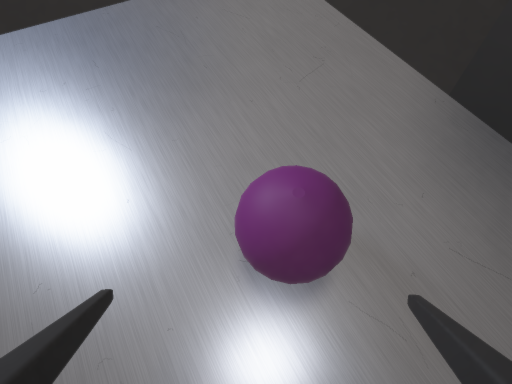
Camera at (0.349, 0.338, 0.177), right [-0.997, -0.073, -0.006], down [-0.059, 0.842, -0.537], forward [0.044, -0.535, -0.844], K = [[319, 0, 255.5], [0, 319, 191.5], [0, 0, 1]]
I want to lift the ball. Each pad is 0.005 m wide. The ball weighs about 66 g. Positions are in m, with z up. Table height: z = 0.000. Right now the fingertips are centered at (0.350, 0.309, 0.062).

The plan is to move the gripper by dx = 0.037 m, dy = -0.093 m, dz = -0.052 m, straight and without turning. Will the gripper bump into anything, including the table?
Yes.

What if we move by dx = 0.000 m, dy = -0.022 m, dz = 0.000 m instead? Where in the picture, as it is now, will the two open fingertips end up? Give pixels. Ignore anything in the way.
(130, 237) and (397, 241)

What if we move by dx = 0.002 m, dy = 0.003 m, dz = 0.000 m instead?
(103, 303) and (402, 308)

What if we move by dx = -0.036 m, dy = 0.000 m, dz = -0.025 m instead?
(221, 317) and (473, 322)
